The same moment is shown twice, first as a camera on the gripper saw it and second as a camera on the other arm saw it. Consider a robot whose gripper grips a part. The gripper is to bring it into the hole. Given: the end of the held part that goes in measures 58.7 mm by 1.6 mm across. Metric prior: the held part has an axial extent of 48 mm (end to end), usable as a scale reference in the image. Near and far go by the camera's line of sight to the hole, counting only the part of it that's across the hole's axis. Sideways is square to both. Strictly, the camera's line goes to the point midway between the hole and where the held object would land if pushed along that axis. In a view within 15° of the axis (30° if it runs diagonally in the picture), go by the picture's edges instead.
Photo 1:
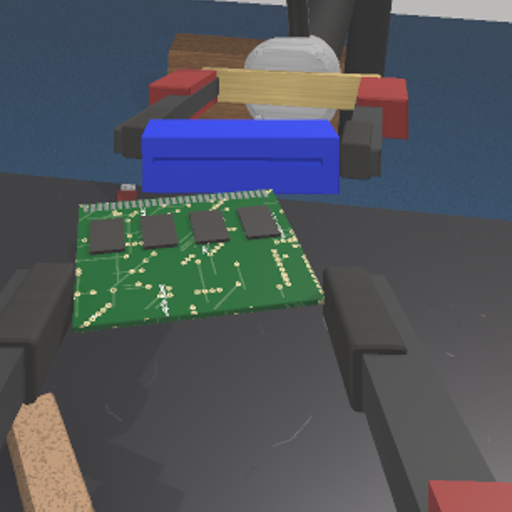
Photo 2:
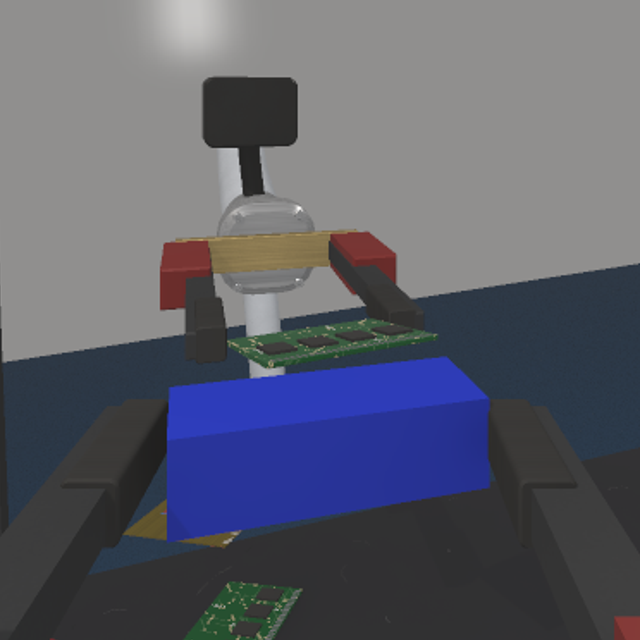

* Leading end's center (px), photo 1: (177, 198)
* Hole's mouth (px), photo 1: (237, 161)
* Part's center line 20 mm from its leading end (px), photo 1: (186, 239)
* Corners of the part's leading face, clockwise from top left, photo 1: (82, 204), (268, 188), (268, 193), (82, 209)
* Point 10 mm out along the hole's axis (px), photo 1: (238, 171)
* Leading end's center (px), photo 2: (358, 351)
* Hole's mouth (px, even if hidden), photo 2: (319, 405)
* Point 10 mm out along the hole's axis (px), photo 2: (312, 388)
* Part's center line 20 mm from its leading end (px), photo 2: (332, 341)
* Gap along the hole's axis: 32.8 mm
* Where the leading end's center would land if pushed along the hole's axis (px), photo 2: (391, 399)
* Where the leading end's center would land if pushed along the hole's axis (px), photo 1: (184, 163)
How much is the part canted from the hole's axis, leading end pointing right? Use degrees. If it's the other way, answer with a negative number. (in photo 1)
-12
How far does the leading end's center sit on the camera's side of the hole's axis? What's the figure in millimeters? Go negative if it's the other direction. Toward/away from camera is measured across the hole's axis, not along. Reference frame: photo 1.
-1.9
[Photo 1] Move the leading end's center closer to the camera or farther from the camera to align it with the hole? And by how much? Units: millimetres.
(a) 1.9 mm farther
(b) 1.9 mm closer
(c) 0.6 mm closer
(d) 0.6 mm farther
b
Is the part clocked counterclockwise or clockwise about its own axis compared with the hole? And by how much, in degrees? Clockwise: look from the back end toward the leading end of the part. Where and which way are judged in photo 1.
0 degrees
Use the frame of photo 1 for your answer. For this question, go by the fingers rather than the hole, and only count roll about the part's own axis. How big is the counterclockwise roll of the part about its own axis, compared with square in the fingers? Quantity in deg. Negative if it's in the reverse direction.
-1
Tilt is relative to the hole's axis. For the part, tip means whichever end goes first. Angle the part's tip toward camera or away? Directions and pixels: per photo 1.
away
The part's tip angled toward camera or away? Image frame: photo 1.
toward
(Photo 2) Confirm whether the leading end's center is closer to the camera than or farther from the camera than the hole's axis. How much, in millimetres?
9.6 mm farther
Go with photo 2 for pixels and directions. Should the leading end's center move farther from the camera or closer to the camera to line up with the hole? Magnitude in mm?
9.6 mm closer
